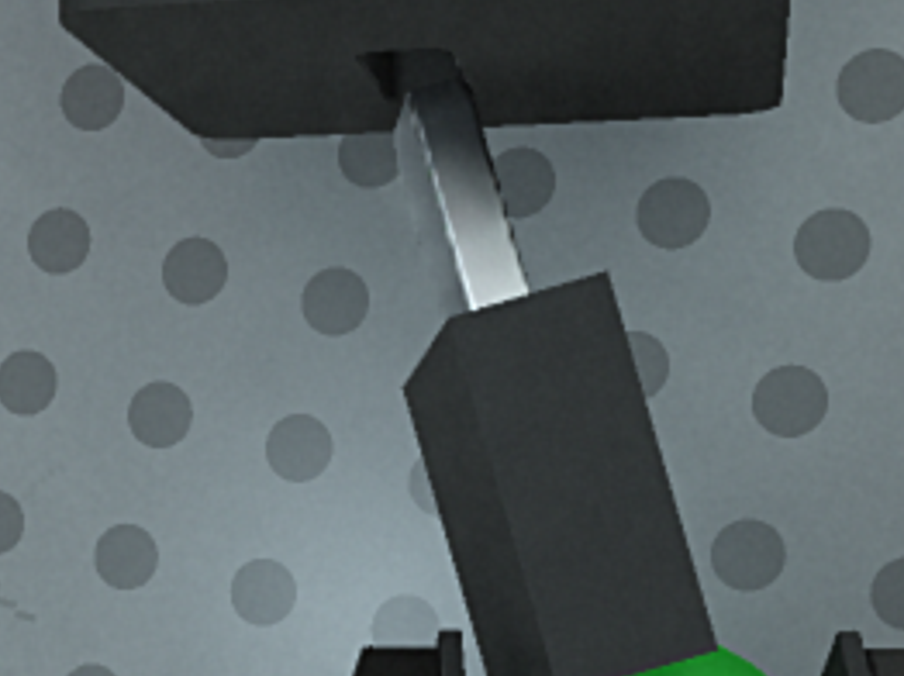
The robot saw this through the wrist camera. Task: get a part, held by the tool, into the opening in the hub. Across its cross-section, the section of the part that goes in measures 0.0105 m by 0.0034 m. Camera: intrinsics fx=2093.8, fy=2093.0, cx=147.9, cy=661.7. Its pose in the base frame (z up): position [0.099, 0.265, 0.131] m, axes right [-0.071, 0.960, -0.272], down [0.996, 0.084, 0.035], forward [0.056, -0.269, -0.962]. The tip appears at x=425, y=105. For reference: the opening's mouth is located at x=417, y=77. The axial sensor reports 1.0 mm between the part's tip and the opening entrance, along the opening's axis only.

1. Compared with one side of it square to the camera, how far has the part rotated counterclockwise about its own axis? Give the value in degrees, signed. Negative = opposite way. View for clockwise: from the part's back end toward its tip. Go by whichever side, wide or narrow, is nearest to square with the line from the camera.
-9
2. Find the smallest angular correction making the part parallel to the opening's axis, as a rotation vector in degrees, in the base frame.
[0, -2, -17]
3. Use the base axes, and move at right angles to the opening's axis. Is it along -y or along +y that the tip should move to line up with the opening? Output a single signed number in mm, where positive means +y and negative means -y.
-0.1
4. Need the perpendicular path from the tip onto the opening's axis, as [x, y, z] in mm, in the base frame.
[0.0, -0.1, 2.5]
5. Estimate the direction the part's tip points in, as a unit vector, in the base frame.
[-0.94, -0.35, 0.03]
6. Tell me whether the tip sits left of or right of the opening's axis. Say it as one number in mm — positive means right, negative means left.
0.5
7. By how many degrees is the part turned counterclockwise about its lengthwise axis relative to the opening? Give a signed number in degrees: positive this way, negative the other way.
-14
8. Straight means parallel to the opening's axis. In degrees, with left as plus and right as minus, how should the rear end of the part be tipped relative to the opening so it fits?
+17°
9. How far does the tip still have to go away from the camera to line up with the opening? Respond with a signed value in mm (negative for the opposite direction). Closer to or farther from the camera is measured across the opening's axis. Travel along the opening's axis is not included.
-2.4
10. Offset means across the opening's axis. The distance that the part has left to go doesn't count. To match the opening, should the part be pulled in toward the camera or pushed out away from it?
Pulled in
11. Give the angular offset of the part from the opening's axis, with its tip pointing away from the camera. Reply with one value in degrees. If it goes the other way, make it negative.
1
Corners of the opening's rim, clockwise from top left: x=355, y=53, x=445, y=48, x=473, y=99, x=391, y=103
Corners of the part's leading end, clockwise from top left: x=407, y=91, x=460, y=75, x=442, y=118, x=394, y=133
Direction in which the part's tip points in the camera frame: [-0.28, -0.96, 0.01]
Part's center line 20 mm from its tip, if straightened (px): x=420, y=471
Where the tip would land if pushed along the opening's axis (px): x=426, y=88
